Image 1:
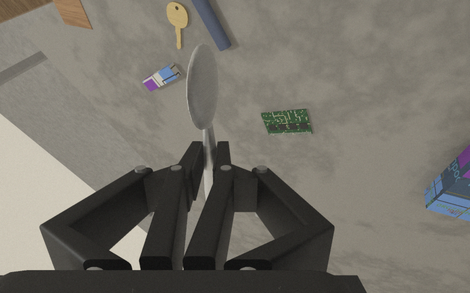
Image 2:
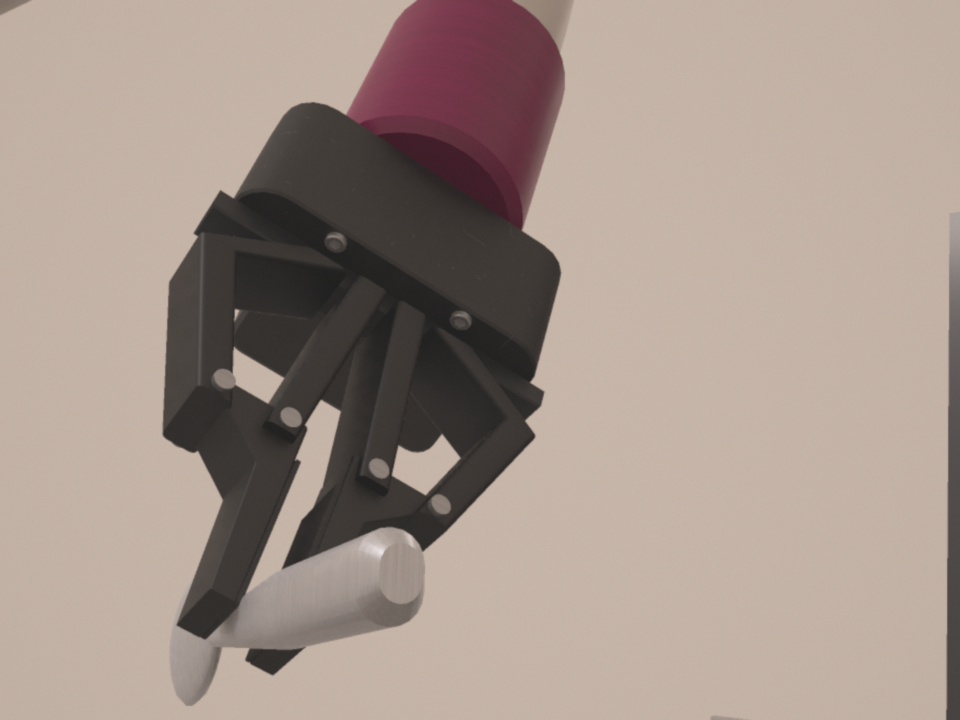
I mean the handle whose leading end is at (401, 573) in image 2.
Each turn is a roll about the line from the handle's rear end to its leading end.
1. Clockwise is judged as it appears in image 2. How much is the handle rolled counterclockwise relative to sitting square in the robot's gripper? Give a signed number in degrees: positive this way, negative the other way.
24
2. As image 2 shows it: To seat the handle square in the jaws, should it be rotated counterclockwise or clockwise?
clockwise
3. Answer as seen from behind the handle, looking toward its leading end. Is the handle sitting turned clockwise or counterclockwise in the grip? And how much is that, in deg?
clockwise, 24 degrees
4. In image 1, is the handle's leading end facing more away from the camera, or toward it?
away
